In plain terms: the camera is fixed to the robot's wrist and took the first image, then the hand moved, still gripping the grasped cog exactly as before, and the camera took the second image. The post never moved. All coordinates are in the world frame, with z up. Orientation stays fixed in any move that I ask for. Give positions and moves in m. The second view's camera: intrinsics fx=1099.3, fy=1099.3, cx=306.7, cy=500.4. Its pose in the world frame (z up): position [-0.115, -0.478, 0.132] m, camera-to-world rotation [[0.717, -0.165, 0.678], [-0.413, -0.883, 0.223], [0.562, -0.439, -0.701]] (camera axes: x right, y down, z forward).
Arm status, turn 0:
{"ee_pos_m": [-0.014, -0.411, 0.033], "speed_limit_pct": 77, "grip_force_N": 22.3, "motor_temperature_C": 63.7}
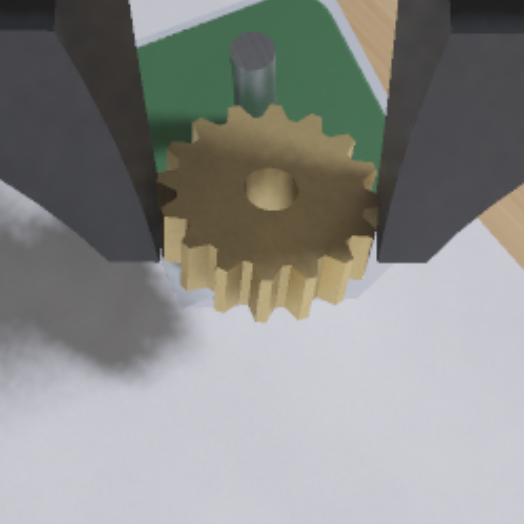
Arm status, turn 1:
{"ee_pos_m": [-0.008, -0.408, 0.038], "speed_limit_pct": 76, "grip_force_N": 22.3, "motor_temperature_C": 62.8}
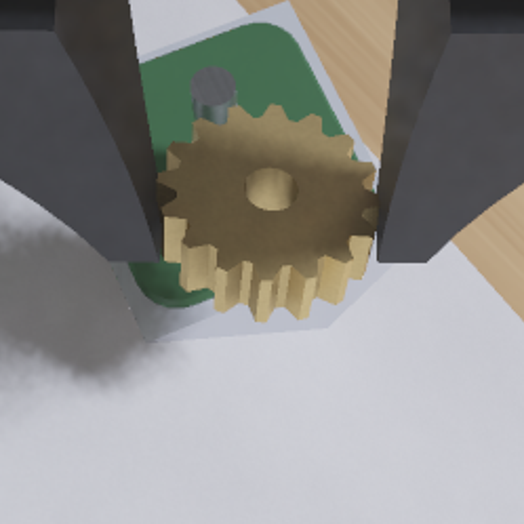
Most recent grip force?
22.3 N
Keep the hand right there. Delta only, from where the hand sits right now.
[0.000, 0.000, 0.000]
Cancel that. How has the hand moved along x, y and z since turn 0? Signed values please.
[0.006, 0.003, 0.005]
